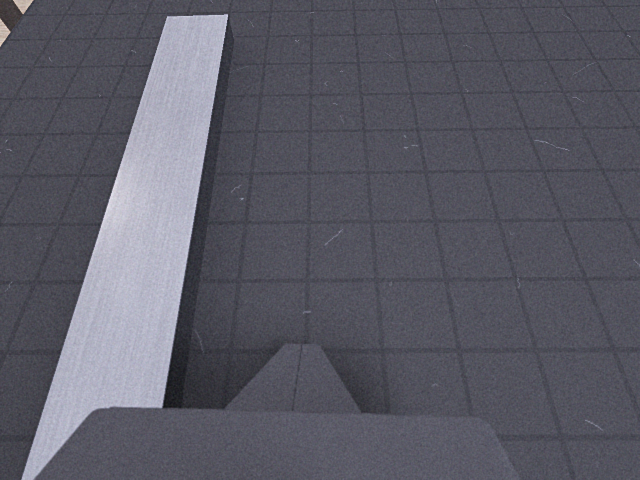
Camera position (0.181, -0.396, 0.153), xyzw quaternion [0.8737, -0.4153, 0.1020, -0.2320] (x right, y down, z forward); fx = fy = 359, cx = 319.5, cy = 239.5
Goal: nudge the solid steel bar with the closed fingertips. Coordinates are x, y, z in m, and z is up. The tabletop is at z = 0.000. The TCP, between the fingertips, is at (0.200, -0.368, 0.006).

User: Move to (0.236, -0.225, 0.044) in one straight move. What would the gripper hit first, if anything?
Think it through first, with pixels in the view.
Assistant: Path of the gripper's tip: (302, 350) to (117, 76)
Height above the table: 0.006 m to 0.044 m
Nothing is in the way.
Answer: Nothing
